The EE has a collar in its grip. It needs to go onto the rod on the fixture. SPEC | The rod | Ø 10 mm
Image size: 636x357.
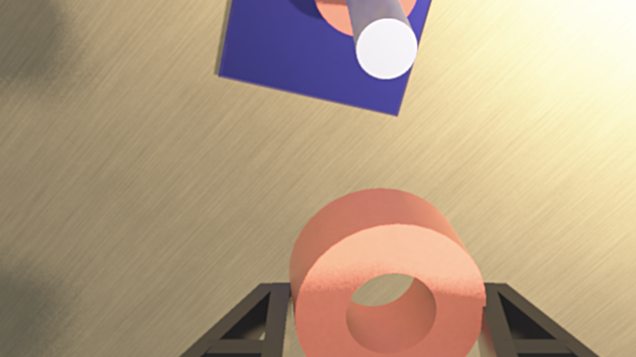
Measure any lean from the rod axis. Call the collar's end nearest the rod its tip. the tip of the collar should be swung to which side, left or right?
right
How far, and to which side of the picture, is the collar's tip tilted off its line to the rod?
5° to the left
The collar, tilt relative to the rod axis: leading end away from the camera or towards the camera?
Away
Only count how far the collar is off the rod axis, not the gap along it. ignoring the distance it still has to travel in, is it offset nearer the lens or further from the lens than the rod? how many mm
further from the lens, 15.1 mm
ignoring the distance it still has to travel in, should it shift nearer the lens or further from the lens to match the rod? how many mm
nearer the lens, 15.1 mm
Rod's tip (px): (386, 49)
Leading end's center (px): (375, 269)
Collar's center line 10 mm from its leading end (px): (387, 304)
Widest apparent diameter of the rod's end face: 61 px
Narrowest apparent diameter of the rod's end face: 58 px
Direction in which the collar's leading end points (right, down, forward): [-0.12, -0.42, 0.90]
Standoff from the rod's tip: 43.3 mm
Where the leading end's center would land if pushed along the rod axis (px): (355, 143)
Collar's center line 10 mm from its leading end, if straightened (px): (381, 311)
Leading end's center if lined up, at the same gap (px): (419, 151)
